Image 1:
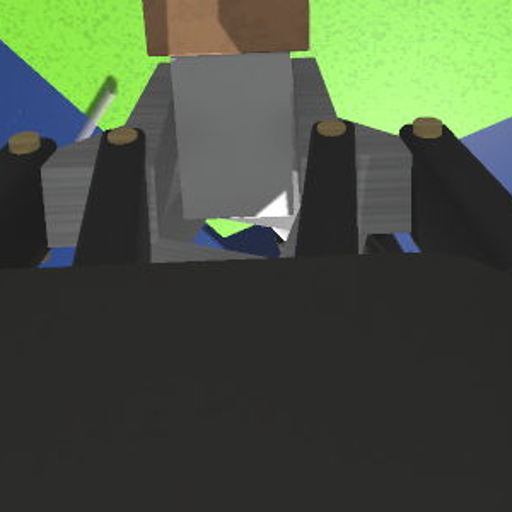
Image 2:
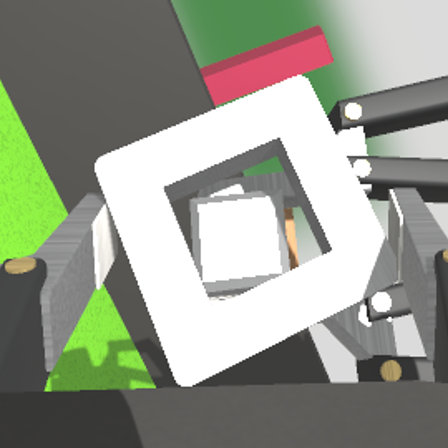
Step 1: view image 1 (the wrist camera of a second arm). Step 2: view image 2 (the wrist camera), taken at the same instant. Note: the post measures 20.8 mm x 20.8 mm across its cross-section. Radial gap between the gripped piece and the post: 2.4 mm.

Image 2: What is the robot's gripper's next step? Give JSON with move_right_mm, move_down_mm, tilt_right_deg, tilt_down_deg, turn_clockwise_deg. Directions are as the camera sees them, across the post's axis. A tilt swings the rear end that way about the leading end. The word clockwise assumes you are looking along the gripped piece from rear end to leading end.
{"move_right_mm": -1.9, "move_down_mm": 1.1, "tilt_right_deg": -2, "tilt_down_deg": -1, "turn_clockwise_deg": 19}
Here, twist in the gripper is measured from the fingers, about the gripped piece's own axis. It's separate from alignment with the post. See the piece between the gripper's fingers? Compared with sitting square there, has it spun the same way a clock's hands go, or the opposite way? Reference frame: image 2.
It has spun the opposite way to a clock's hands, by 24°.
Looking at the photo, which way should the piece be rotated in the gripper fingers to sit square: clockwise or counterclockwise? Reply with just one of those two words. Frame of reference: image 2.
clockwise
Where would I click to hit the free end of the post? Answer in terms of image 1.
(240, 188)
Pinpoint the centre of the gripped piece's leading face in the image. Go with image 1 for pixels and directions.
(236, 203)
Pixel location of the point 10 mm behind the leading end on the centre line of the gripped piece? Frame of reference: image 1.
(239, 243)
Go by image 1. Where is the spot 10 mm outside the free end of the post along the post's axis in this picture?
(242, 227)
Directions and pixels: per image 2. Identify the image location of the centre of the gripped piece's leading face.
(247, 231)
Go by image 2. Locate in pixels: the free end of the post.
(239, 238)
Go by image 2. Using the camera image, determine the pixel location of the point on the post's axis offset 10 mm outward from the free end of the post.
(236, 229)
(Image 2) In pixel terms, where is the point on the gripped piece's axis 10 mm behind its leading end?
(247, 223)
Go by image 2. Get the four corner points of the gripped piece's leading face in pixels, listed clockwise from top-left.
(105, 178), (300, 96), (391, 285), (186, 388)
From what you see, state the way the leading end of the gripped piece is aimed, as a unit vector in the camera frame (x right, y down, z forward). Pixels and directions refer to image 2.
[-0.10, 0.36, 0.93]
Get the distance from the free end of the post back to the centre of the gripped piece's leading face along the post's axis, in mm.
2.0
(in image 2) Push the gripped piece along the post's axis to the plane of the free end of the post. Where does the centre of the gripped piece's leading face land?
(248, 233)
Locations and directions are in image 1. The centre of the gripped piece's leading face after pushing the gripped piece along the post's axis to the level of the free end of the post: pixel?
(236, 195)
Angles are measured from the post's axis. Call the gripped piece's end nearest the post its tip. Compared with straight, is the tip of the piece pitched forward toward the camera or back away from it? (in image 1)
The tip is pitched back away from the camera.
